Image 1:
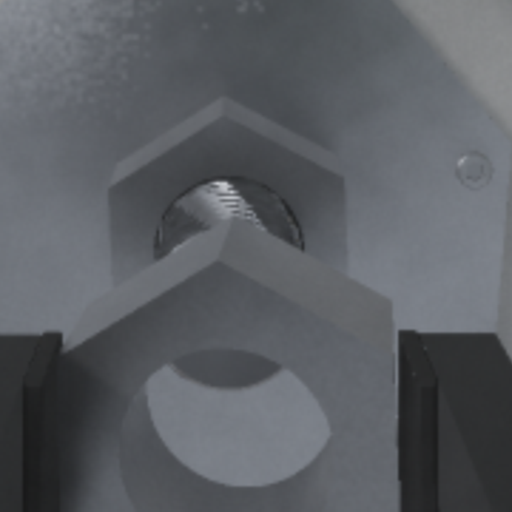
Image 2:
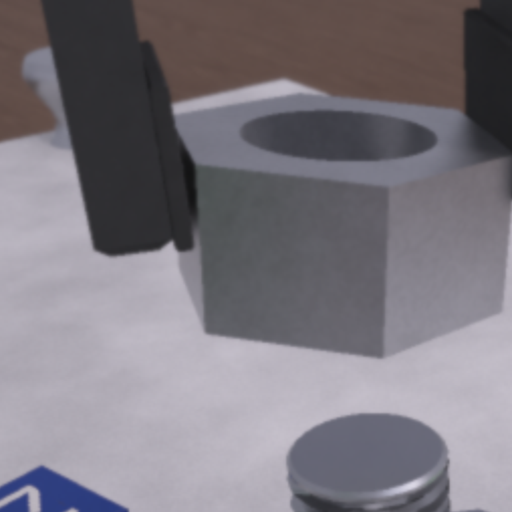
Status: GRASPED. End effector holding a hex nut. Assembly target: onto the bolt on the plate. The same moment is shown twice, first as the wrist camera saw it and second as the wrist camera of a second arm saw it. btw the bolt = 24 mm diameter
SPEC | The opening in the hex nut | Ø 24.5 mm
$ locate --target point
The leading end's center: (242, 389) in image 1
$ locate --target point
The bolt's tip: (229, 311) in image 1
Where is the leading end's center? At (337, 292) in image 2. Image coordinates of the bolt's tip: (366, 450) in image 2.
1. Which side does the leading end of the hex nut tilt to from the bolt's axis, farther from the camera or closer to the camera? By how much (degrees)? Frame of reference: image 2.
2° closer
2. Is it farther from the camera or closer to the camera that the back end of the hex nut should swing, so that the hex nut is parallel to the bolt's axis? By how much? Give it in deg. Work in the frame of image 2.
2° closer
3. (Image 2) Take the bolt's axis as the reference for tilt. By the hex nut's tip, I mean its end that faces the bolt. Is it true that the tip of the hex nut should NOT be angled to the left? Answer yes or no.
yes
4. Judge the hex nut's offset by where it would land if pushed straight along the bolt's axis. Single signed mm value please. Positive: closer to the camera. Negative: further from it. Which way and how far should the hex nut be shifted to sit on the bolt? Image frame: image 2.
3
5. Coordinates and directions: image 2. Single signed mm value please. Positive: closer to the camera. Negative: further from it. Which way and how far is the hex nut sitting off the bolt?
-3
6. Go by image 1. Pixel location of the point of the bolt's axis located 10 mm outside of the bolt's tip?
(229, 333)
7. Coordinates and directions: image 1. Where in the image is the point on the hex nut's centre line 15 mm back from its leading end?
(230, 437)
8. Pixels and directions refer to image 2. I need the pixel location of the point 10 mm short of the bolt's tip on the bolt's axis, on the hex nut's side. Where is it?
(361, 387)
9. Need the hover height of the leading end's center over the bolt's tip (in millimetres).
23
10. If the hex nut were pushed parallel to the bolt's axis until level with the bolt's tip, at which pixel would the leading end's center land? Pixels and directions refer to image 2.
(350, 442)
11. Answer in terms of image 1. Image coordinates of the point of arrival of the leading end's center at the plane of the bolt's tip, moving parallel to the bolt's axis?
(241, 332)
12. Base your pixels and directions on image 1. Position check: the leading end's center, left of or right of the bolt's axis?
right
